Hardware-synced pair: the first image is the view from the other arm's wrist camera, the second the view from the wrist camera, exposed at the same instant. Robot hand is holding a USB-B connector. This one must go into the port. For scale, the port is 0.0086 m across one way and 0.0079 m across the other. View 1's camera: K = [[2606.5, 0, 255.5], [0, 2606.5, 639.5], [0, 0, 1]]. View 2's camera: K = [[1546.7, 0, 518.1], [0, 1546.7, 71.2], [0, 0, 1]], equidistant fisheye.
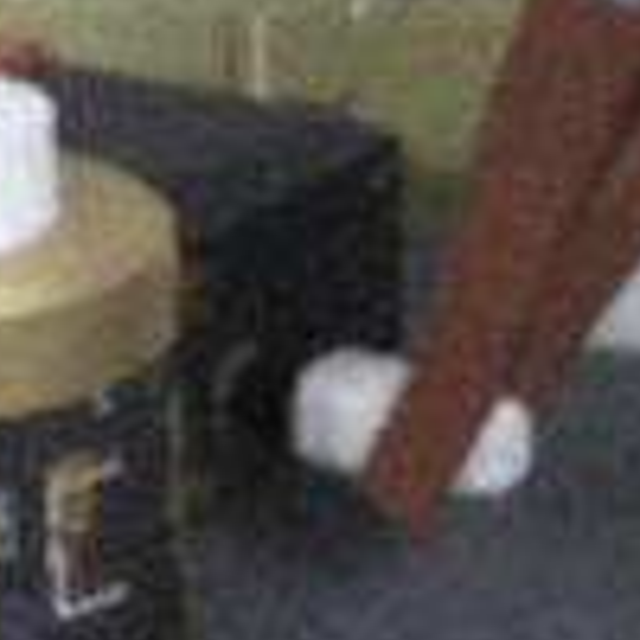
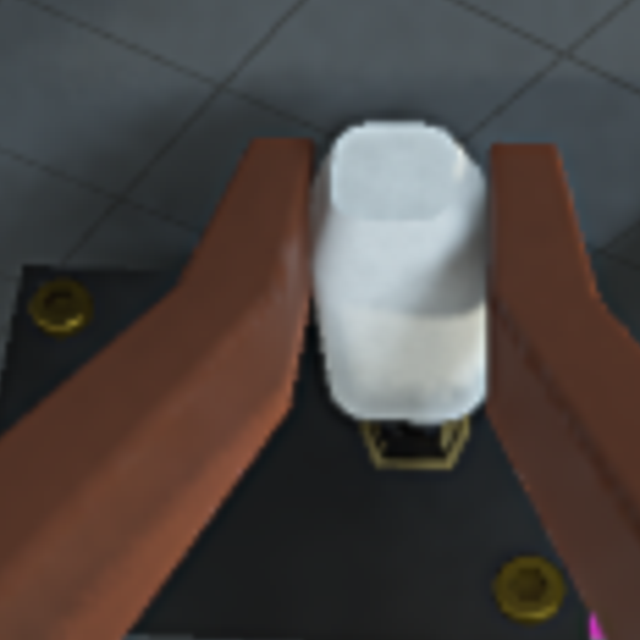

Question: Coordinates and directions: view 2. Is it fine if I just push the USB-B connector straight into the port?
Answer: Yes. It's lined up and straight, so guide it straight in.
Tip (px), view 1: [245, 385]
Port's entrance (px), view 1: [239, 384]
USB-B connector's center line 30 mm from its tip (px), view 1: [442, 435]
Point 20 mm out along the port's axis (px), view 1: [367, 418]
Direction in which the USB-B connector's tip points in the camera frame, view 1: [-0.83, -0.26, 0.49]
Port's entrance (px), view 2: [415, 423]
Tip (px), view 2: [414, 420]
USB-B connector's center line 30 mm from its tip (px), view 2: [399, 245]
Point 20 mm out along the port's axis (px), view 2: [407, 315]
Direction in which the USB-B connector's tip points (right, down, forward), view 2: [-0.02, 0.65, 0.76]
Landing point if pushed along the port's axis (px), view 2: [415, 425]
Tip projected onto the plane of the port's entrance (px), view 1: [239, 383]
